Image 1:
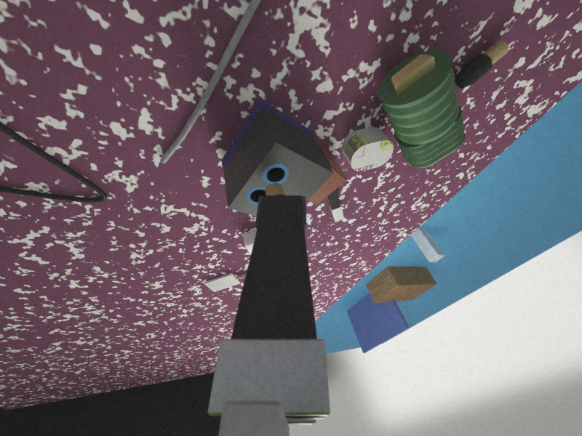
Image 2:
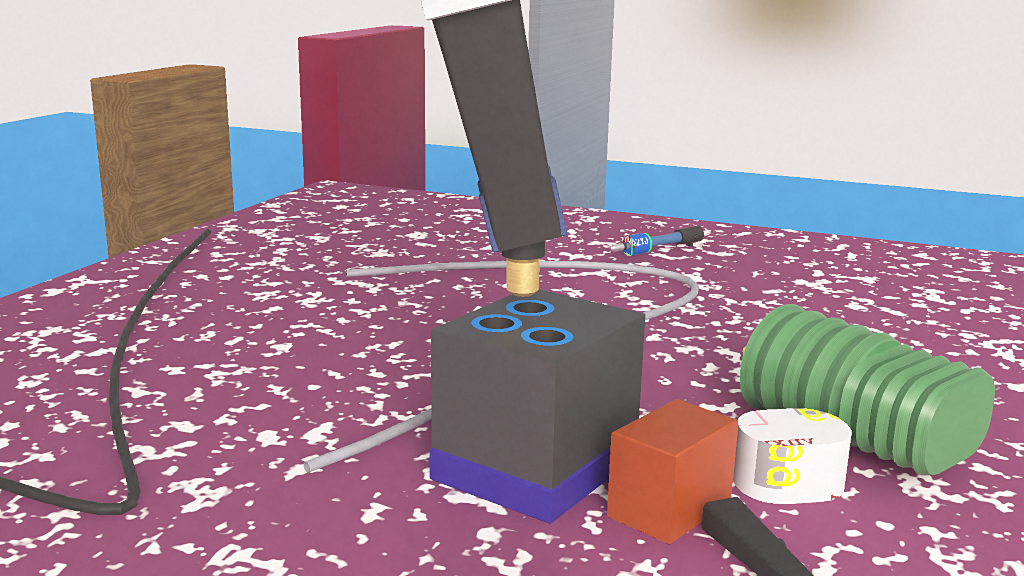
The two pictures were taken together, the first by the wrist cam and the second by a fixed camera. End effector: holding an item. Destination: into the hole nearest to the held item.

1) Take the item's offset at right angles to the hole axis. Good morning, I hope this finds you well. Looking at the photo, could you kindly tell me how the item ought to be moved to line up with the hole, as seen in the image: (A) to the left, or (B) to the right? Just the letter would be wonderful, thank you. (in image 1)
B
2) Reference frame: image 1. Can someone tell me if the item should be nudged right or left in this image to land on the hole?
It should be nudged right.
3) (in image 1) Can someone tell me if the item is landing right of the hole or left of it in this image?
It's landing left of it.
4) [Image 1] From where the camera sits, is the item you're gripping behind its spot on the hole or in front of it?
Behind
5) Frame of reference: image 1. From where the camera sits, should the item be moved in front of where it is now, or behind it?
in front
